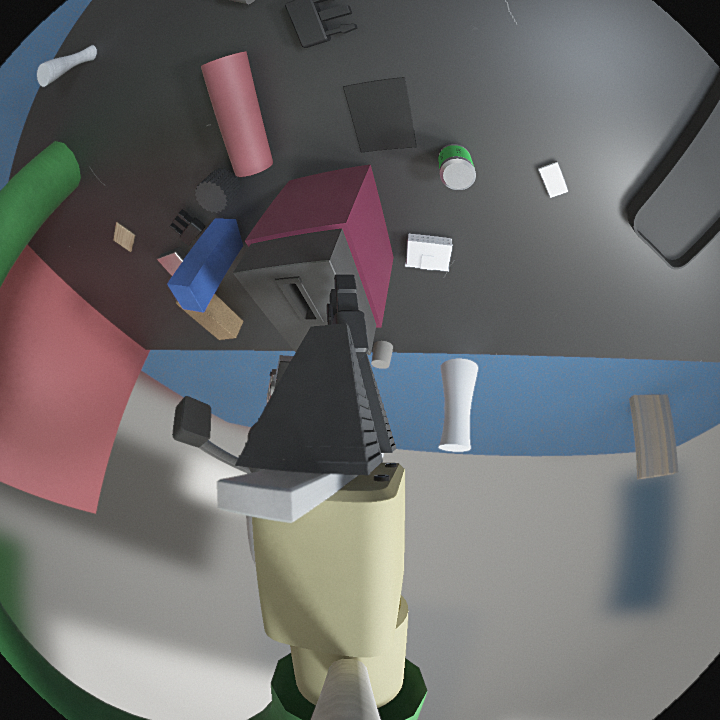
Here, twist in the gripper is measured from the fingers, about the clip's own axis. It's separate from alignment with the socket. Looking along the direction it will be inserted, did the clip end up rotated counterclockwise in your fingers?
No
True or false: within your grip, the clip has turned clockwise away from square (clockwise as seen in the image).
True
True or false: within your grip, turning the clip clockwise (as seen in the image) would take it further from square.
True
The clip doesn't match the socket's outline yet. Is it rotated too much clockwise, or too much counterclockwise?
It's rotated too much clockwise.
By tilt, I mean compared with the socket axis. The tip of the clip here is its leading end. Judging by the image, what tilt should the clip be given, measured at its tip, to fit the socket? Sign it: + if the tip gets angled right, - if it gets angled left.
20°
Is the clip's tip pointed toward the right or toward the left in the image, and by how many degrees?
Toward the left, 20°
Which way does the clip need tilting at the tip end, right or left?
Right
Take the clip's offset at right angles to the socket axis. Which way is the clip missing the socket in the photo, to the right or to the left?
It's missing it to the right.
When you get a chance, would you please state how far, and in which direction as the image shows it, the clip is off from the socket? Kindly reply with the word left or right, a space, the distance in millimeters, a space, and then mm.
right 16.1 mm
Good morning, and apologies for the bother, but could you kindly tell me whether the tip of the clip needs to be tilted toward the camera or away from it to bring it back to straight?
Away
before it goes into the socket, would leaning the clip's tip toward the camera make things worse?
yes
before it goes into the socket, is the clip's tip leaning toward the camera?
yes
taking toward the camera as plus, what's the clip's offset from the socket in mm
+37.9 mm
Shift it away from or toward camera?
Away
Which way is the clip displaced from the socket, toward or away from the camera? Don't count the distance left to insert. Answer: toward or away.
toward
